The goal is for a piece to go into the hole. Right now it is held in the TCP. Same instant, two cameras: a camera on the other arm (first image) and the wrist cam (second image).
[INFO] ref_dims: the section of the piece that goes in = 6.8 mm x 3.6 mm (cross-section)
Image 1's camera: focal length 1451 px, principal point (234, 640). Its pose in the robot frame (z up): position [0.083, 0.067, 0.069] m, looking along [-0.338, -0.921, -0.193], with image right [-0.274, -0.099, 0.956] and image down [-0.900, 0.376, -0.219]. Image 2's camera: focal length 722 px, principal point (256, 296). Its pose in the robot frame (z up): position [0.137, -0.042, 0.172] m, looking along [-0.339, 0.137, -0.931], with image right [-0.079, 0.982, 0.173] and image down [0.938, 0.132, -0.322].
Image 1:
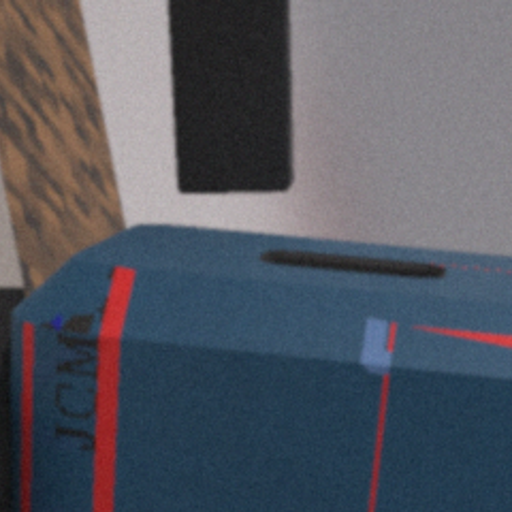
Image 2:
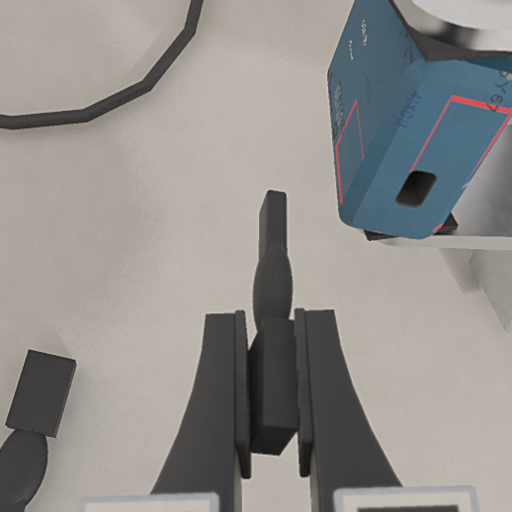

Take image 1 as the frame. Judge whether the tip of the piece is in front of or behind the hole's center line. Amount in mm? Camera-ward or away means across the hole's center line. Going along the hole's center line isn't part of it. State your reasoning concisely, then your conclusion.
Image 1: tip at (236, 190), hole at (353, 263)
Image 2: tip at (272, 202), hole at (415, 189)
Let g be the gap along the axis, d the offset away from image 1's camera, and s the offset to the right in image 1
s ≈ -6.3 mm
In image 1 it looks 3.7 mm out along the axis: 0.99 g + 0.13 d + 0.01 s = 3.7
In image 2 it looks -24.6 mm across the axis (right is positive): -0.91 d + 0.42 s = -24.6
Solving: g = 0.6 mm, d = 24.1 mm
Answer: 24.1 mm behind
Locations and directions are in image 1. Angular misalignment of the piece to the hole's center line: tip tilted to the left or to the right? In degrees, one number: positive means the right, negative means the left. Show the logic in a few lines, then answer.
Tip at (236, 190)
10 mm back along its center line: (229, 9)
If it were straight, that would be at (248, 9)
The difference has a component of 19.1 px to the left
At about 17.36 px/mm, that's 19.1 / 17.36 = 1.1 mm
Its tail end leans asin(1.1 / 10) = 6° that way, so its tip points to the right
Answer: 6
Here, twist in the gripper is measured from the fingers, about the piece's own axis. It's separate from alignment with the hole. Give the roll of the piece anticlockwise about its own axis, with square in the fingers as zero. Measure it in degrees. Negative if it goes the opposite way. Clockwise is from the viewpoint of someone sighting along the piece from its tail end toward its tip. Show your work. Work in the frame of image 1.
Across its tip, its midline runs from (180, 191) to (292, 188)
Square in the fingers, that would run from (180, 193) to (291, 187)
So it's rolled about 15° clockwise
Answer: -15
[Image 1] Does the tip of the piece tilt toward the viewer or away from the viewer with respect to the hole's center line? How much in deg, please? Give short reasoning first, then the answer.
If it were straight, the piece would be seen about 85° from end-on
It's seen about 84° from end-on
Its tail end leans 85 - 84 = 1° toward the viewer, so its tip points away from the viewer
Answer: 1° away
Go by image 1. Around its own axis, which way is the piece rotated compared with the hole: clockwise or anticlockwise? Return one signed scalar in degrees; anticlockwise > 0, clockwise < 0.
1
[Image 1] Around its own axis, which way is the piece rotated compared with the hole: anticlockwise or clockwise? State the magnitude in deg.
1° anticlockwise
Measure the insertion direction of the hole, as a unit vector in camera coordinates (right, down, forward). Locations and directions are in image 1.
[-0.07, 0.92, 0.38]
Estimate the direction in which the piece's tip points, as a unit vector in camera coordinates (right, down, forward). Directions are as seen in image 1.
[0.04, 0.92, 0.39]
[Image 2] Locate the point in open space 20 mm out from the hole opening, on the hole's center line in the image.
(431, 275)
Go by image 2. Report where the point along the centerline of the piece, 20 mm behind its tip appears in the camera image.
(272, 296)
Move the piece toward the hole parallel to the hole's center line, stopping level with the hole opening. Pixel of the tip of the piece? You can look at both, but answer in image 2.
(272, 200)
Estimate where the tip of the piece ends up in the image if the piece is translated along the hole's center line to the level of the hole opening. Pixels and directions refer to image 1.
(235, 198)
